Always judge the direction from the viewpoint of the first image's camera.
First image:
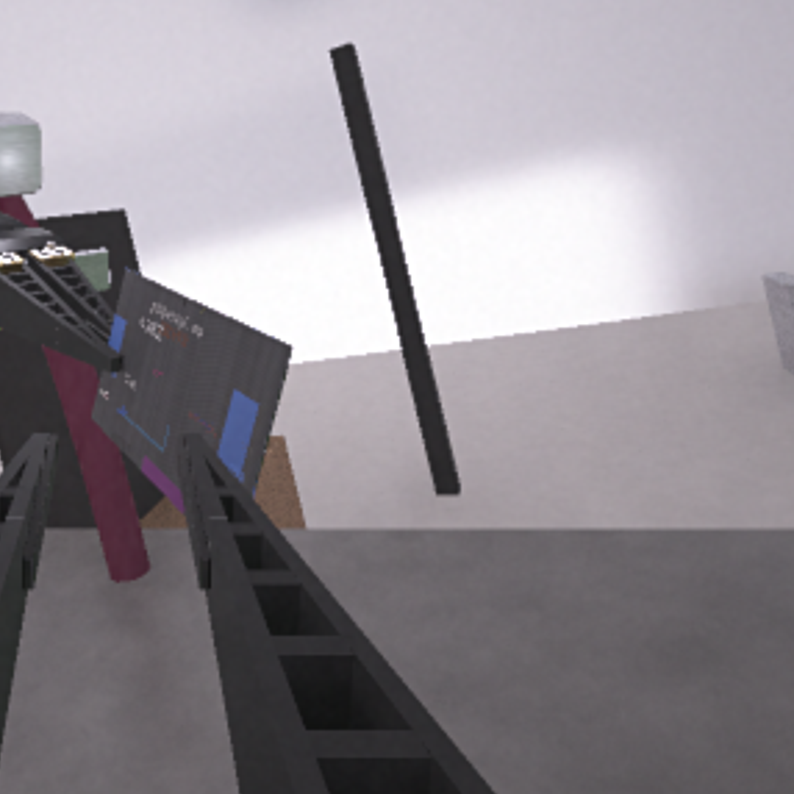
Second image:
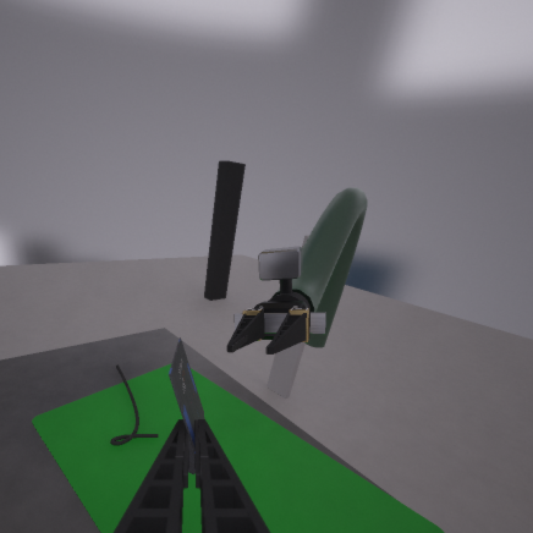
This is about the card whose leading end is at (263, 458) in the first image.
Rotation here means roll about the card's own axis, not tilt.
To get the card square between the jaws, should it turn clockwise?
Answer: No
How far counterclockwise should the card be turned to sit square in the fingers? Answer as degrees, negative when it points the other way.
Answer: 17
